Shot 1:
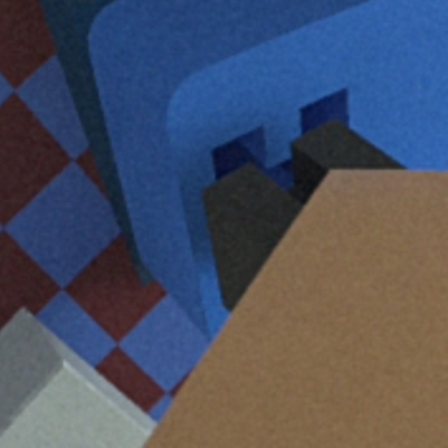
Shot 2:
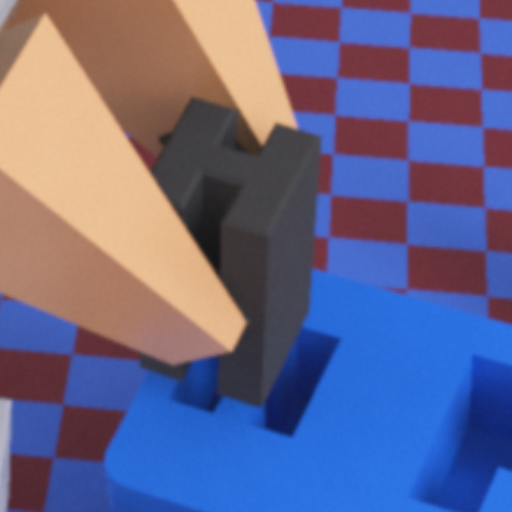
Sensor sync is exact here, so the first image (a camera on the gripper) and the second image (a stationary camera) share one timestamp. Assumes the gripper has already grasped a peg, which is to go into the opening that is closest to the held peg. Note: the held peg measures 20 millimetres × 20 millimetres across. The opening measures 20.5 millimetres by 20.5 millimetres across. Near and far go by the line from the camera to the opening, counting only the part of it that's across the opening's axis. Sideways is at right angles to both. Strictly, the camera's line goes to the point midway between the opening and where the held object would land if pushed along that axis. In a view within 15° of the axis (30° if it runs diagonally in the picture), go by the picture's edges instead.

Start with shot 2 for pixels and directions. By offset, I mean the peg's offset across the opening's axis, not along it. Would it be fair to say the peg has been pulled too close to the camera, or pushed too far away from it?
pushed

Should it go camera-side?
Yes.

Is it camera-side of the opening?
No.

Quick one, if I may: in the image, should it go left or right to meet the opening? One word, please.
right

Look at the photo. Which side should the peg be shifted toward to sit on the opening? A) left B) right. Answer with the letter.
B

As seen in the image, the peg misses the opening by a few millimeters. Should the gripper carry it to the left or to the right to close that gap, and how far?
To the right, 4.4 mm

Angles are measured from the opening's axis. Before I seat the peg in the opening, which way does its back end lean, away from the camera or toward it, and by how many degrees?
Toward the camera, by 2 degrees.

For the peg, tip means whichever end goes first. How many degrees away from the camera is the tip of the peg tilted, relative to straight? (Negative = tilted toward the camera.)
2°

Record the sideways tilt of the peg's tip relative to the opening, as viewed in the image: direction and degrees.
Left, 3°

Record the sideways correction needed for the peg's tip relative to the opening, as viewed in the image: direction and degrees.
Right, 3°
